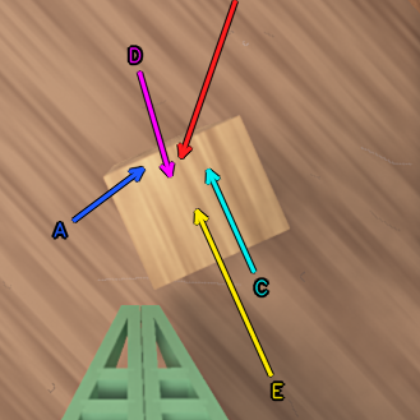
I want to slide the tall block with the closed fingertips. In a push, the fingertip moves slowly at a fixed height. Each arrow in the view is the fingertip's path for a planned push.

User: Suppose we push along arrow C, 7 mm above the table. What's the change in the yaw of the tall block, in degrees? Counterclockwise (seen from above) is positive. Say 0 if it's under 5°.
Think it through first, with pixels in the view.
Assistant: The push goes from [253, 271] to [208, 171].
In the view, it goes mostly up.
The center of mass is at [178, 188]. Projected to the push's height, it's at [169, 181].
The push's line passes right of the center of mass.
Pushing up, right of the center of mass, turns it counterclockwise.
Answer: 21
